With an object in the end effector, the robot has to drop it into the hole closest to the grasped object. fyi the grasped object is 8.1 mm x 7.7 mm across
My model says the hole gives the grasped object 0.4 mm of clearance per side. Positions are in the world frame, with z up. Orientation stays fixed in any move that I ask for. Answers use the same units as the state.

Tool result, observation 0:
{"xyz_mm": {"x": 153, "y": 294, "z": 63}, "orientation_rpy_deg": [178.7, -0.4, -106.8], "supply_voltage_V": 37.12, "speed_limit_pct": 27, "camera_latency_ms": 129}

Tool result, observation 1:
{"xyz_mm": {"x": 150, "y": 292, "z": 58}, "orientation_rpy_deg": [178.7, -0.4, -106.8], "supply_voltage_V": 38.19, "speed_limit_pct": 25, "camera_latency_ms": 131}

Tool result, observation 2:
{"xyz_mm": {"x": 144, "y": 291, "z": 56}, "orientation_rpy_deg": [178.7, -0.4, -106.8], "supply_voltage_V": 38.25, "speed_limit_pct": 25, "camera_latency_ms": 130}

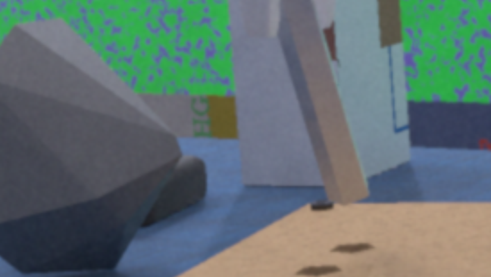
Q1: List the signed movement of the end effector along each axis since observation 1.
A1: {"x": -6, "y": -1, "z": -2}
